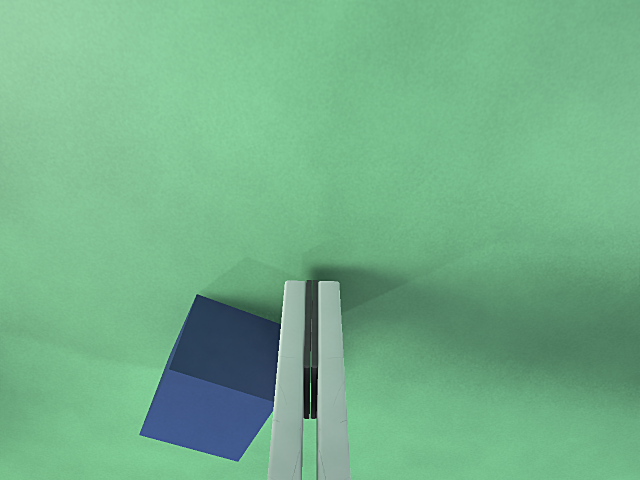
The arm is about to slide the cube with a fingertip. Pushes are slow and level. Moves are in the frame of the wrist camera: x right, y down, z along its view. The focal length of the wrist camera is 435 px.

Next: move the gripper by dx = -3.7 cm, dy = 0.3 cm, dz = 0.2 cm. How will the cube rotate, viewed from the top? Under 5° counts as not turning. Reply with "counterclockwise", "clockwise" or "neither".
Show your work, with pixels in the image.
The push goes from (311, 306) to (179, 317).
In the image, it goes mostly left.
The center of mass is at (217, 376). Projected to the push's height, it's at (222, 356).
The push's line passes above the center of mass.
Pushing left, above the center of mass, turns it counterclockwise.
Answer: counterclockwise

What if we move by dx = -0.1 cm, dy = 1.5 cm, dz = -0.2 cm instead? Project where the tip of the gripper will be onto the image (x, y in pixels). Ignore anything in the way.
(306, 362)
